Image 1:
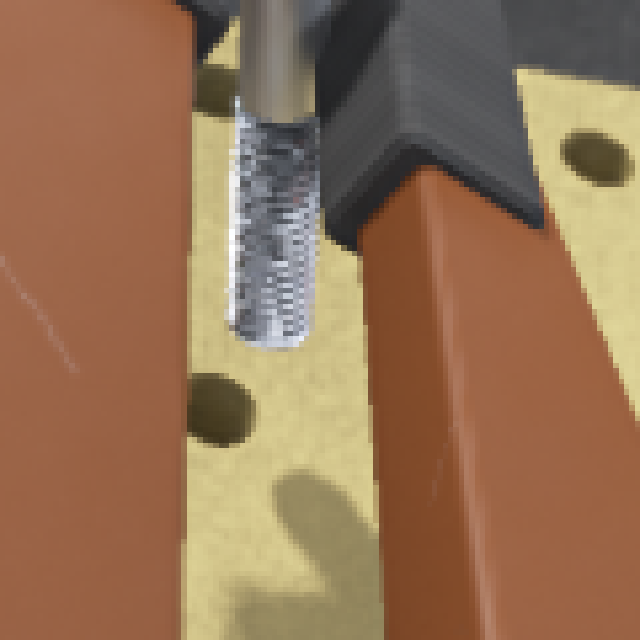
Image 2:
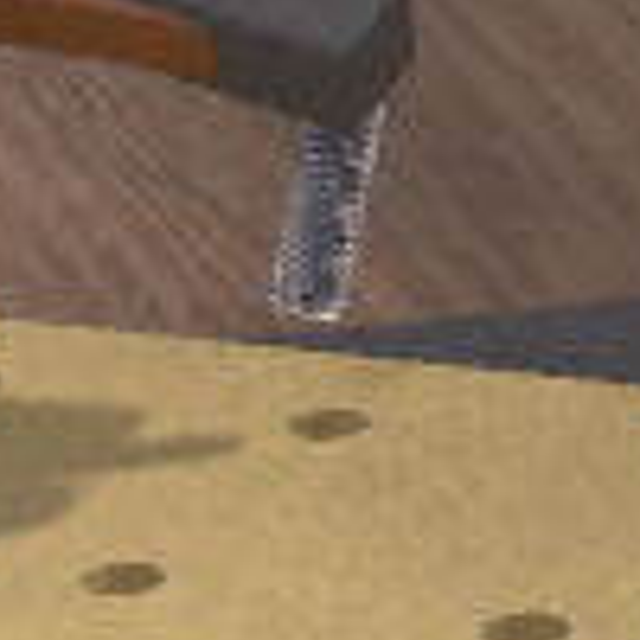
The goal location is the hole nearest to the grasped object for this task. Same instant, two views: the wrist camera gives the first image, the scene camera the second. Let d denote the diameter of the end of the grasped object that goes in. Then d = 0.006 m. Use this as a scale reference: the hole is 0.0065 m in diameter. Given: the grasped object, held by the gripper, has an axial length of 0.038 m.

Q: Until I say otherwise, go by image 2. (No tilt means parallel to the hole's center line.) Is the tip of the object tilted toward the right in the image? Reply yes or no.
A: no
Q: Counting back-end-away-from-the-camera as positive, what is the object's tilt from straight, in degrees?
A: 5 degrees
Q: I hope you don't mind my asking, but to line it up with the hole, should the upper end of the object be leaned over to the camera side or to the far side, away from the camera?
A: Camera side
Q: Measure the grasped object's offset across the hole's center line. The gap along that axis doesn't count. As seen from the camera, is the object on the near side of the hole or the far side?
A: near
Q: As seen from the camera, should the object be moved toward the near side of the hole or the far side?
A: far
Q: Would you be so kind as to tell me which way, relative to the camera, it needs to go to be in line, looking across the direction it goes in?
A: Away from the camera
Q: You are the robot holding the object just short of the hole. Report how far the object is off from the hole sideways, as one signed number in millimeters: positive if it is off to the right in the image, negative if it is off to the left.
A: -0.8 mm
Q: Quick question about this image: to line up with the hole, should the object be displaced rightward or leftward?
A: It should be displaced rightward.
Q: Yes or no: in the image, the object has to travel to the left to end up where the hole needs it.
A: No
